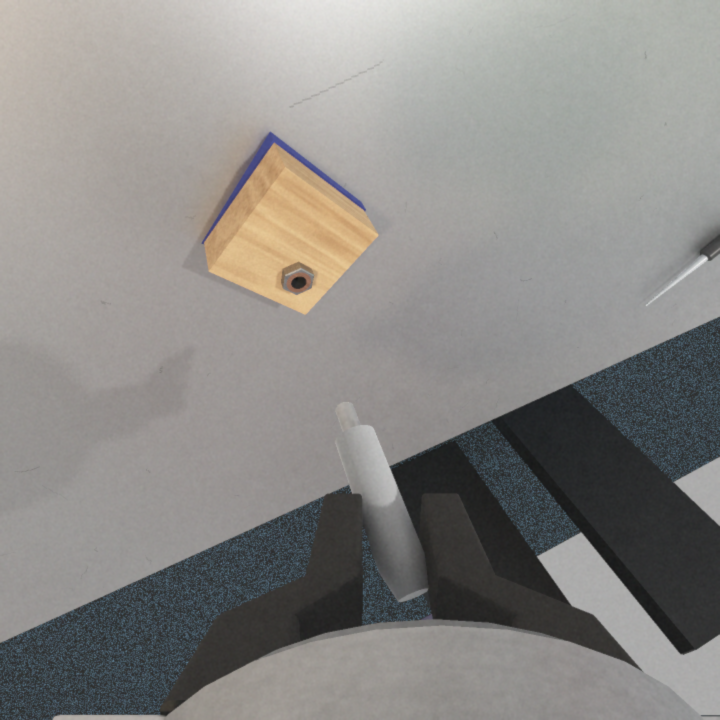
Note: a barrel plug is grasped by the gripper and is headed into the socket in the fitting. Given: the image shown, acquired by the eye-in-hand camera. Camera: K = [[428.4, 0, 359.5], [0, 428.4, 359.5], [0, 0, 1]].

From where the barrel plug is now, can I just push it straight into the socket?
Yes. It's lined up and straight, so slide it straight in.
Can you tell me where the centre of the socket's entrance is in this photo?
[298, 282]
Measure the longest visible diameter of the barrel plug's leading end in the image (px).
13 px
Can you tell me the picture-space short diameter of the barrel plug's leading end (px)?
7 px
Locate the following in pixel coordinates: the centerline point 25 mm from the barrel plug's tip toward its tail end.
[371, 481]
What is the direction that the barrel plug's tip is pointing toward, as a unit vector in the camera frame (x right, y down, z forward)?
[-0.32, -0.73, 0.60]
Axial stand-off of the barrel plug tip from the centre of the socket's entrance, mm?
58.1 mm
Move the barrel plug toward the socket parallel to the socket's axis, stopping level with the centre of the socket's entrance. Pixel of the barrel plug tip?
[298, 283]
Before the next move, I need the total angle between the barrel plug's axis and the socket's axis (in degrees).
0.4°
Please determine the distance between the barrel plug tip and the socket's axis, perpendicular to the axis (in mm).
0.2 mm
